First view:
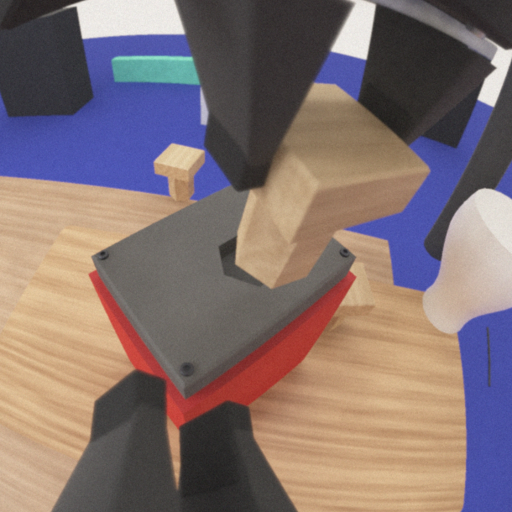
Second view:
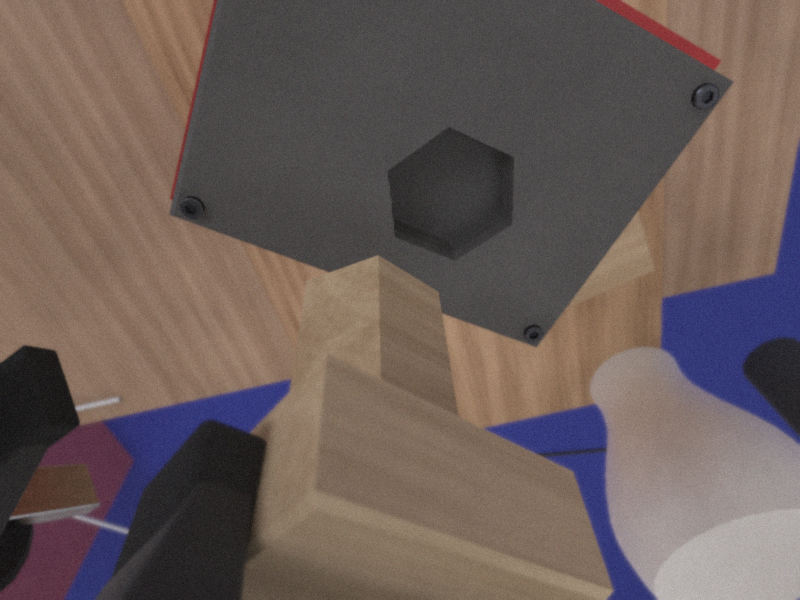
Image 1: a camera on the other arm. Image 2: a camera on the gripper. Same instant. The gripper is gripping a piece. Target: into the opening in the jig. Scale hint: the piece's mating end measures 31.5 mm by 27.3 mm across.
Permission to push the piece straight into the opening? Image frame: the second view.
No. Swing the piece's tail end 8 degrees toward the viewer, pivoting on its leading end. Twist it 14 degrees anticlockwise, as seen from its tail end. Move the piece 22.8 mm to the right and 10.1 mm toward the viewer. Then push it straight in.
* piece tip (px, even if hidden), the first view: (270, 255)
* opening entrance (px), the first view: (252, 257)
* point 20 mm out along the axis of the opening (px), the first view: (257, 229)
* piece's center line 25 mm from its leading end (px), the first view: (291, 209)
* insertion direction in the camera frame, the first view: [0.03, 0.61, 0.79]
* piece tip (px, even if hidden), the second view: (369, 310)
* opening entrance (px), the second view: (452, 198)
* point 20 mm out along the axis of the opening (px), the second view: (463, 231)
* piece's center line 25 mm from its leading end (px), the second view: (369, 403)
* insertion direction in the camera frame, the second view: [-0.04, -0.54, 0.84]
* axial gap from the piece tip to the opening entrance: 31.5 mm
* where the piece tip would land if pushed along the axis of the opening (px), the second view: (371, 245)
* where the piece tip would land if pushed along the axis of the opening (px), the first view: (259, 299)

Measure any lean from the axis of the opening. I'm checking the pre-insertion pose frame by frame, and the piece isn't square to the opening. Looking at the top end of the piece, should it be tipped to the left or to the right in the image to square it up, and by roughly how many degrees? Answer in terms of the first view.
To the left, about 8°

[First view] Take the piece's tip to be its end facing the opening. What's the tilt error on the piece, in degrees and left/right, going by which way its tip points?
8° left
